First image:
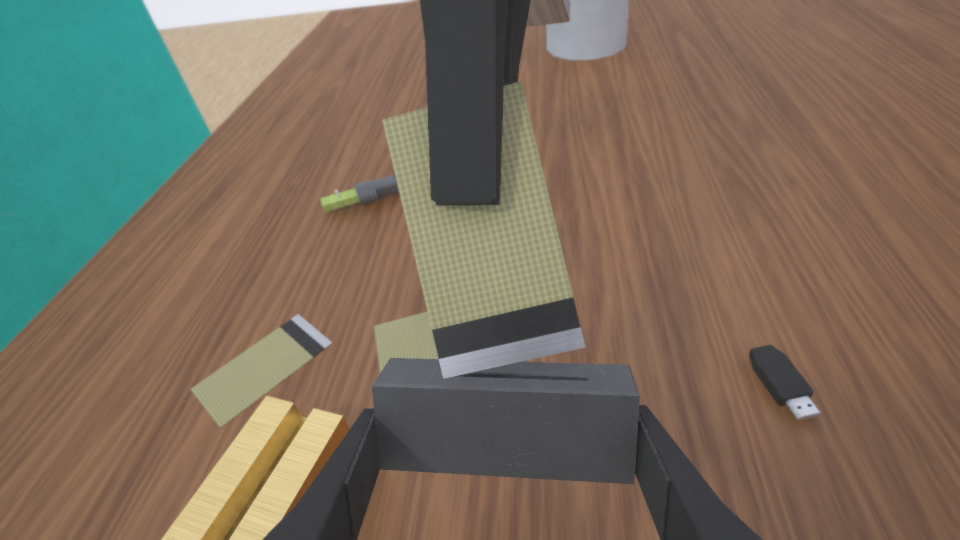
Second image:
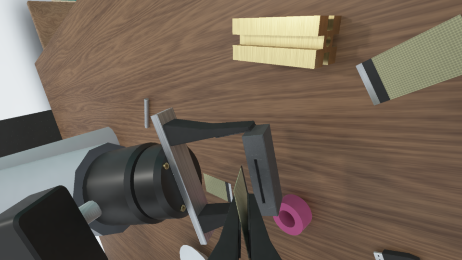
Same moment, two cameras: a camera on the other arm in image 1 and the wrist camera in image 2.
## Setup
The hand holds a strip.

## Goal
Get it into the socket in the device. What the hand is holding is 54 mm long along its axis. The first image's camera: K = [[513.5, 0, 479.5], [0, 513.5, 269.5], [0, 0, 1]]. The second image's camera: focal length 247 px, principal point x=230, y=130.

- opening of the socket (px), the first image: x=515, y=375
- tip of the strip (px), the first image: x=513, y=363
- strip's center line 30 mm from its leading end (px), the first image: x=478, y=215
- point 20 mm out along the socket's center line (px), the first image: x=514, y=286
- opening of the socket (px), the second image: x=259, y=182
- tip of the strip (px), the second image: x=247, y=187
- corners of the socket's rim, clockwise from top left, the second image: x=253, y=159, x=256, y=159, x=265, y=203, x=262, y=203
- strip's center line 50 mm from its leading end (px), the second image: x=242, y=223
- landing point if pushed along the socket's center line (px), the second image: x=249, y=182
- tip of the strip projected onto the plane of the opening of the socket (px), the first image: x=513, y=391
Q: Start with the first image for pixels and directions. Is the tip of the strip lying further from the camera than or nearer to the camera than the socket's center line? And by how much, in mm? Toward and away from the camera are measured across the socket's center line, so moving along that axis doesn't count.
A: nearer, 6.3 mm
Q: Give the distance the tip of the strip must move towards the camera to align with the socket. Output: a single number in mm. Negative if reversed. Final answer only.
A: -6.3
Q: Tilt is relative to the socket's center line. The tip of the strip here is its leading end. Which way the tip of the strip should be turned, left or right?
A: It should be turned to the left.
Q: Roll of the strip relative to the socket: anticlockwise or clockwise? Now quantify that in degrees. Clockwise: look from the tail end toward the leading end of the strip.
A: anticlockwise, 3.6°
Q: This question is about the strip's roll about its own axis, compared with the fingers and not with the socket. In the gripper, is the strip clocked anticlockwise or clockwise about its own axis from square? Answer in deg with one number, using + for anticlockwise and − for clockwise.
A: +11.9
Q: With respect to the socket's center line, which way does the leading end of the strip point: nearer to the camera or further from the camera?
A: nearer
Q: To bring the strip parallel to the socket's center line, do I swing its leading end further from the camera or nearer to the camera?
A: further
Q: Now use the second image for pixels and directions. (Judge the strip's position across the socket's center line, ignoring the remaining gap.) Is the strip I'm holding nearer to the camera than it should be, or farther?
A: It's farther than it should be.
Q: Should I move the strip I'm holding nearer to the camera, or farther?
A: I should move it nearer.
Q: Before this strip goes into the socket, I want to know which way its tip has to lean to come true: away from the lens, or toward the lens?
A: Toward the lens
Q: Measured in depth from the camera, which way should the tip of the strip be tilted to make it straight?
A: Toward the camera
